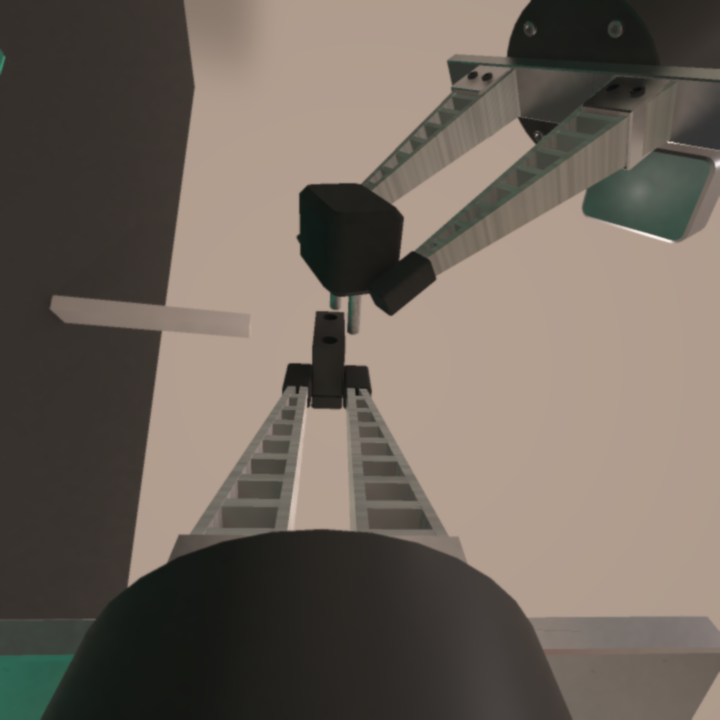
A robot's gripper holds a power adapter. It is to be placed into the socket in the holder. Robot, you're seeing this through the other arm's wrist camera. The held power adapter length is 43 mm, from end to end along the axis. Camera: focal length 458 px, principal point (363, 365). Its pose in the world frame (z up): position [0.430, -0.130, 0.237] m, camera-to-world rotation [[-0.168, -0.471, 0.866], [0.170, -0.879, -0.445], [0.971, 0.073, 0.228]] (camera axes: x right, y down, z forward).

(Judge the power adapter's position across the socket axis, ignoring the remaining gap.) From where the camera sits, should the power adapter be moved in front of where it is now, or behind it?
in front

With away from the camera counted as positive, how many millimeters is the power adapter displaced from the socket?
4.3 mm

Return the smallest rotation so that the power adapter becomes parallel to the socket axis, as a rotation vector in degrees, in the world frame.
[1, 0, -4]

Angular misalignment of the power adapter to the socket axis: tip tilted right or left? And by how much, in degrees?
0.6° right

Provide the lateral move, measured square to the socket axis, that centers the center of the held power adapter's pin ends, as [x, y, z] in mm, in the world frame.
[-3.6, -0.7, -5.4]

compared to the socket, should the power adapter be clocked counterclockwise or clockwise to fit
clockwise

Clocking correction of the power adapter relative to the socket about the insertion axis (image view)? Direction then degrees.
CW 19.2 deg

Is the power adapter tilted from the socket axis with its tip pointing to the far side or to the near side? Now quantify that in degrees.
4.4° to the far side

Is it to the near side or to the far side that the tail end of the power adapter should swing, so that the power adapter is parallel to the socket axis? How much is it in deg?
4.4° to the far side

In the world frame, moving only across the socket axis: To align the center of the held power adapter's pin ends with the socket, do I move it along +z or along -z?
-z

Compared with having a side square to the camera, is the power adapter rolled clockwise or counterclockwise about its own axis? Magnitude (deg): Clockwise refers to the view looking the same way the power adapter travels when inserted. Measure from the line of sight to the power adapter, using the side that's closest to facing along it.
20.8° counterclockwise

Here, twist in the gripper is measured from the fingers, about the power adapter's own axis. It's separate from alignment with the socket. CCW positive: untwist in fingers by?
+10.7°

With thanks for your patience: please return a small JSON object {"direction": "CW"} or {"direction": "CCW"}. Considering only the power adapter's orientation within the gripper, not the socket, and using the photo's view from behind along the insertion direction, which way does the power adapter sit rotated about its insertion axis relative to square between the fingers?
{"direction": "CW"}
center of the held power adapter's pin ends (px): (343, 319)
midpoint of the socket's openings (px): (329, 328)
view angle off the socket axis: 64.8°
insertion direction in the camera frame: [-0.07, 0.87, 0.49]
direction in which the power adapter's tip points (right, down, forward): [-0.06, 0.83, 0.56]
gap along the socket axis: 1.5 mm
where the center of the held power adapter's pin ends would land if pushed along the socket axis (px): (343, 323)
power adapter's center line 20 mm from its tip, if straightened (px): (346, 265)
